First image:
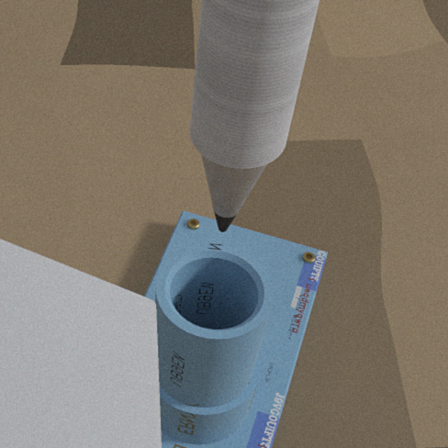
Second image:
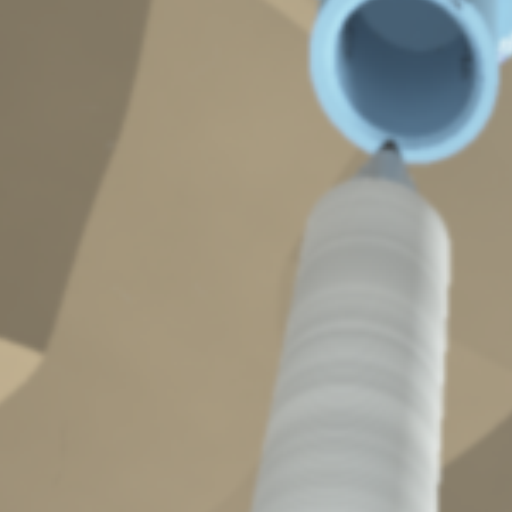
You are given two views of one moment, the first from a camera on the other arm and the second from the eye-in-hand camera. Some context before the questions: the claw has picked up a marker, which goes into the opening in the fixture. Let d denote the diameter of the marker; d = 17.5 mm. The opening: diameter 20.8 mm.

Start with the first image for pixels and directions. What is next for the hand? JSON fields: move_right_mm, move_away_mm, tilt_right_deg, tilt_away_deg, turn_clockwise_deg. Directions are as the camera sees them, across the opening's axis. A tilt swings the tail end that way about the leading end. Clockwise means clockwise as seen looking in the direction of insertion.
{"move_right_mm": 0.5, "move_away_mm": 0.7, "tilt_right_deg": 0, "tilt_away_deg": 0, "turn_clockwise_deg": 0}
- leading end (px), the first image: (222, 229)
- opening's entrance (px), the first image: (214, 289)
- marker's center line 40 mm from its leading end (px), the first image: (248, 67)
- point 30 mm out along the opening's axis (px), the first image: (229, 200)
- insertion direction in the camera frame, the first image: [-0.05, 0.55, 0.84]
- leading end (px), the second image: (390, 145)
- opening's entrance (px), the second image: (404, 71)
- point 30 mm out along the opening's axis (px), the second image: (392, 173)
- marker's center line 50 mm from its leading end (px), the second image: (363, 365)
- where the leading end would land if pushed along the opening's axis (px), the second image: (399, 72)
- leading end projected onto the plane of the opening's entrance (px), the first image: (212, 291)
